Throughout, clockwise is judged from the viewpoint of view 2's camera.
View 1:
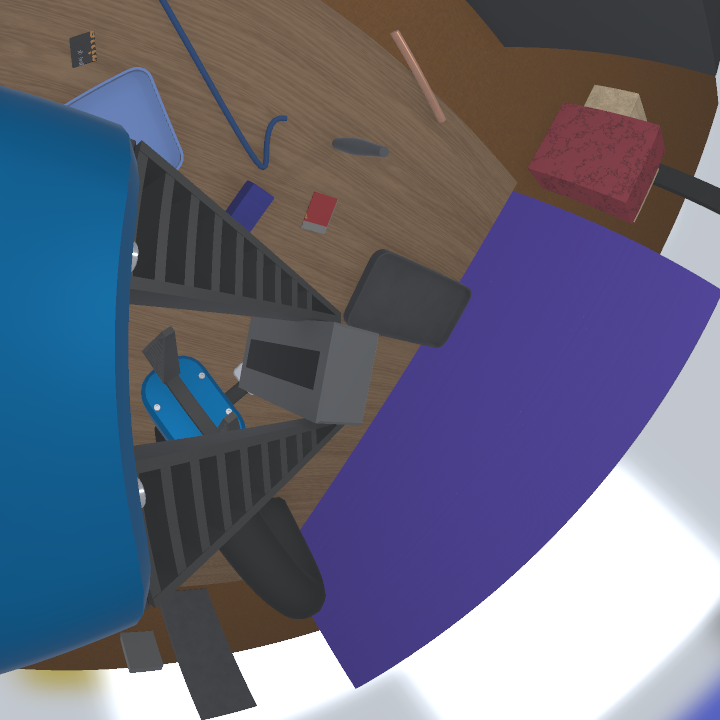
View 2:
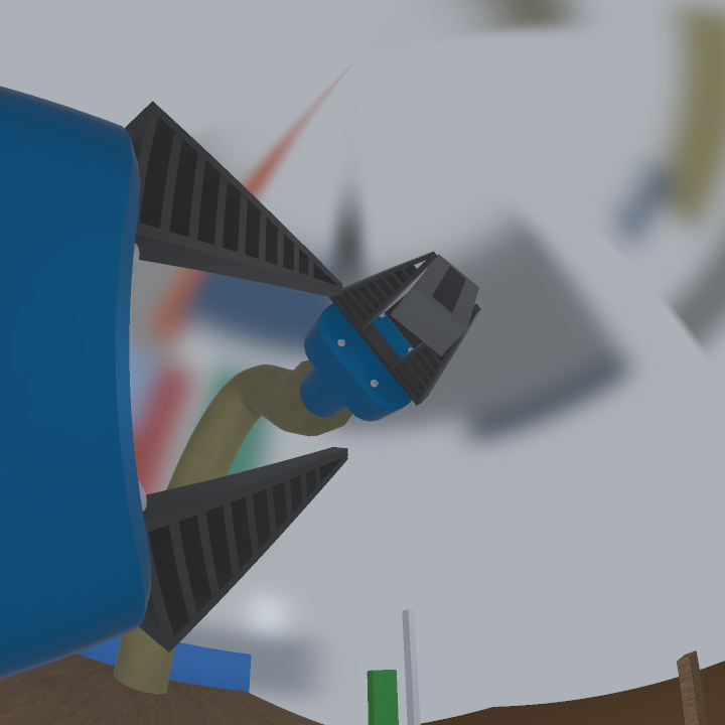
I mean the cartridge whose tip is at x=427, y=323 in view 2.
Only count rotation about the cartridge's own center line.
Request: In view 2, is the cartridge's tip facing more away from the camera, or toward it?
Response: Toward

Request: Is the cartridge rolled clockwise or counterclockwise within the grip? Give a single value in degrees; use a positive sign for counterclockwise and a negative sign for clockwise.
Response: 9

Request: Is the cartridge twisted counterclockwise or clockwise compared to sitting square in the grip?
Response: Counterclockwise
